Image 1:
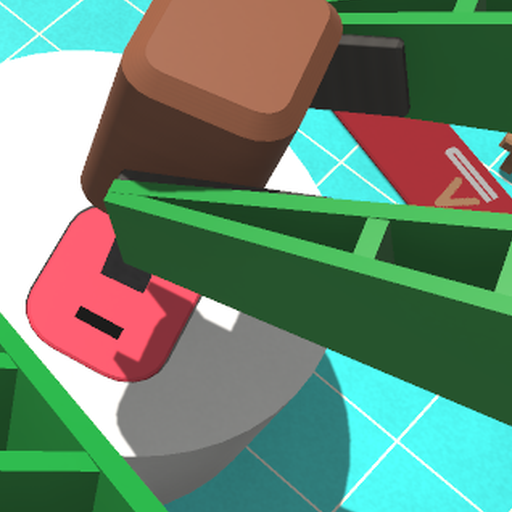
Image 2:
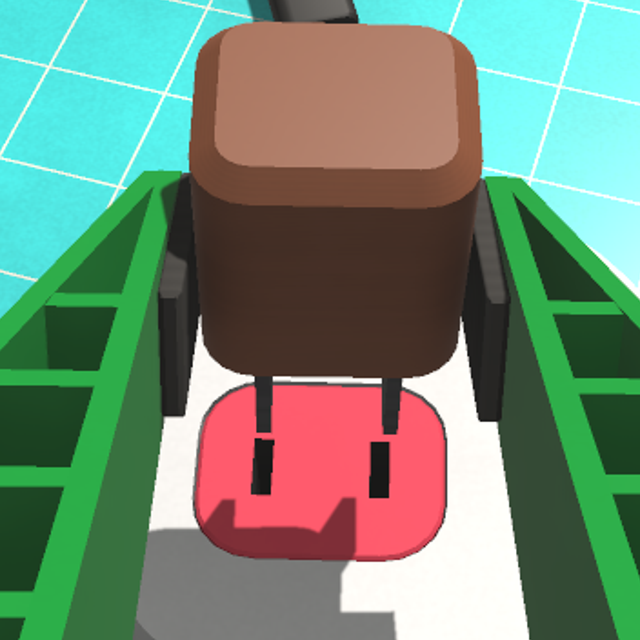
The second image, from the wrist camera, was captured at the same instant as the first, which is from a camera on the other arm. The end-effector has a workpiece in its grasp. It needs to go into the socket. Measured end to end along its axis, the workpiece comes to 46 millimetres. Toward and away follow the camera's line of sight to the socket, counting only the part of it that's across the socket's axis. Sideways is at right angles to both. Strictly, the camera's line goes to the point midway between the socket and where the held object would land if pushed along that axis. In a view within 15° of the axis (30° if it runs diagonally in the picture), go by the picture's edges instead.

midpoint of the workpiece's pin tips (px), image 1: (140, 246)
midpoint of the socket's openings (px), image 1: (117, 289)
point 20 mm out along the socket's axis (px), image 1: (152, 223)
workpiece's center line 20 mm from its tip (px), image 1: (177, 165)
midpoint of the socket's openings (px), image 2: (321, 468)
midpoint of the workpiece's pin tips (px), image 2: (327, 409)
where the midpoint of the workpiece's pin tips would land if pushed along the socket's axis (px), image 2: (328, 468)
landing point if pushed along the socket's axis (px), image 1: (119, 285)
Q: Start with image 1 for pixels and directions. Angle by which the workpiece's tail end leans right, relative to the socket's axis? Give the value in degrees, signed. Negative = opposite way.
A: -2
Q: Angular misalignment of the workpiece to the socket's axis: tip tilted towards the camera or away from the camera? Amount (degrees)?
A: 2° towards
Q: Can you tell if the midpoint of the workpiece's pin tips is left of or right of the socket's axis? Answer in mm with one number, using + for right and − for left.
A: 0.0
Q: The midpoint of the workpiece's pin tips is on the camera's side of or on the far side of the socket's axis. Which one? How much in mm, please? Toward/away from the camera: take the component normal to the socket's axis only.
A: 0.8 mm to the far side
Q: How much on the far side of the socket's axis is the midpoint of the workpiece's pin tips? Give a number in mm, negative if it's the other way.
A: 0.8
